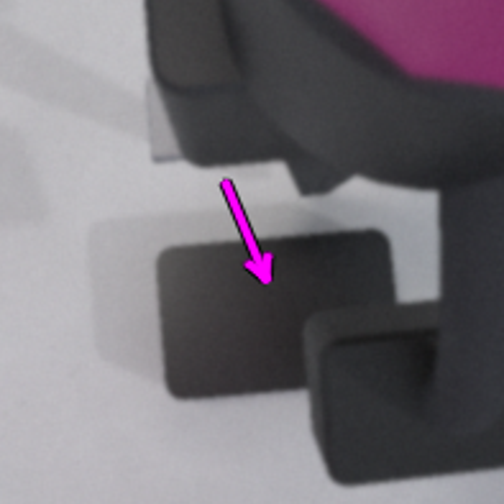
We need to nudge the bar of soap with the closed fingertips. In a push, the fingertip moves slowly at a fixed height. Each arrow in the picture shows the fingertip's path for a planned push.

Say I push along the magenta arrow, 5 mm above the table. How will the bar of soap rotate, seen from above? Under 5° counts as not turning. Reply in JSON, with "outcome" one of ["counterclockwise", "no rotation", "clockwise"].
{"outcome": "no rotation"}
